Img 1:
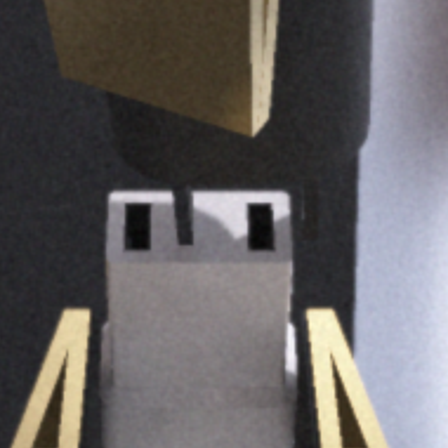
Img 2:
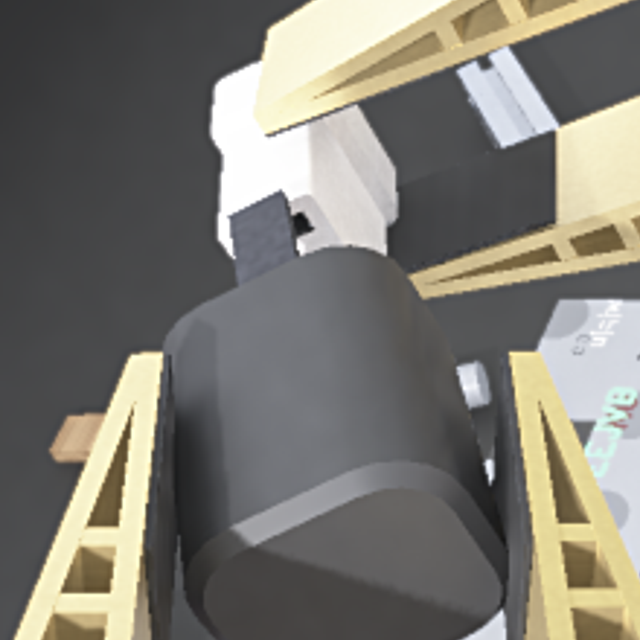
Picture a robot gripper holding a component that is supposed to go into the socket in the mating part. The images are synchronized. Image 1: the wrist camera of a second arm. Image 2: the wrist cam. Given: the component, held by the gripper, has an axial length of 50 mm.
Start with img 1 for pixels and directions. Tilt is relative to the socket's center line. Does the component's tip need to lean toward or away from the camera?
It needs to lean toward the camera.
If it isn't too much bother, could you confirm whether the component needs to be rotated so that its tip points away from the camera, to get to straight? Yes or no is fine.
No
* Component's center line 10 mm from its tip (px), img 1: (243, 153)
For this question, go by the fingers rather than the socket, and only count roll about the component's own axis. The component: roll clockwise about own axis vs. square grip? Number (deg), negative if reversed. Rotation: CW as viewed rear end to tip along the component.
-27
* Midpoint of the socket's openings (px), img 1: (199, 226)
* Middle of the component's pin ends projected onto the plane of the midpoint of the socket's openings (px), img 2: (286, 242)
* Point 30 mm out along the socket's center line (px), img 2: (304, 469)
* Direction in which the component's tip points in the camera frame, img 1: [0.07, 0.64, 0.76]
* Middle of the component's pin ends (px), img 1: (247, 222)
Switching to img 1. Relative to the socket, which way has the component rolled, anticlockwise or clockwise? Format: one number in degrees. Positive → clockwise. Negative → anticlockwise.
1
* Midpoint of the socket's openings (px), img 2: (306, 278)
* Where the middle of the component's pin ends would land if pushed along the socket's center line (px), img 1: (247, 228)
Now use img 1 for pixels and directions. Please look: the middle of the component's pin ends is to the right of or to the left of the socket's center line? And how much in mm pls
Right, 5.0 mm
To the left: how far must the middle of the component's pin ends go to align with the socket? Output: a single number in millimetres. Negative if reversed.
5.0
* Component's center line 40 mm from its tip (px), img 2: (338, 515)
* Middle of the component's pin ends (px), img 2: (286, 247)
